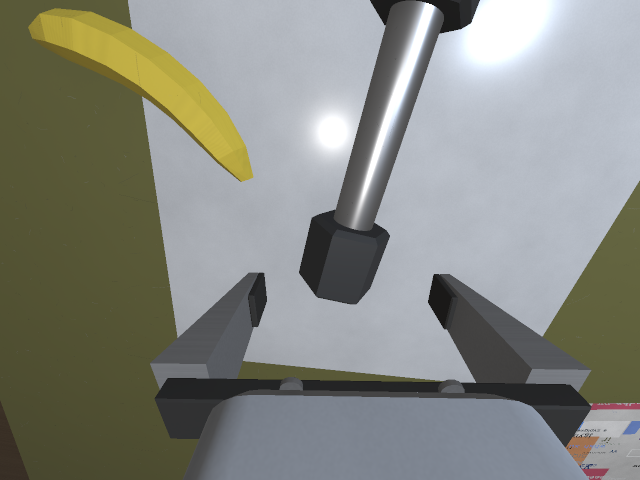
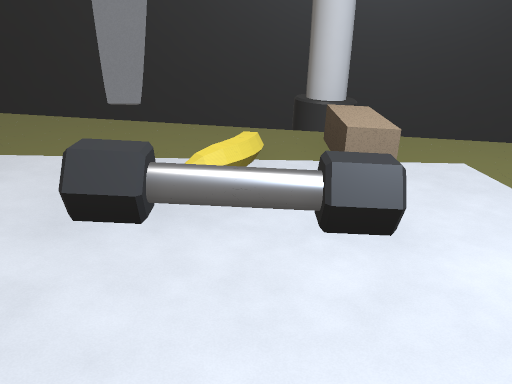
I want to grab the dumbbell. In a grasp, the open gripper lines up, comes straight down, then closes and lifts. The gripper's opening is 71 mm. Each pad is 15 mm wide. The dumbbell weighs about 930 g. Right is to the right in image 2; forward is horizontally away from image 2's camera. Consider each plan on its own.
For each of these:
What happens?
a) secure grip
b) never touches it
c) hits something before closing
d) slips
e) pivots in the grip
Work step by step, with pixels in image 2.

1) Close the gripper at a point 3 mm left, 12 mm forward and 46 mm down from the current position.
Open fingertips: (129, 150) and (127, 183)
Their height above the table: 26 mm
Way in: a finger hits the dumbbell at (137, 169).
Answer: c

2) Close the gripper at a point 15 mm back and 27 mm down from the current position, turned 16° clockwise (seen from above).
Open fingertips: (97, 164) and (139, 132)
Their height above the table: 45 mm
Way in: clear.
Between the pads: nothing. They close 2 mm short of it.
Answer: b
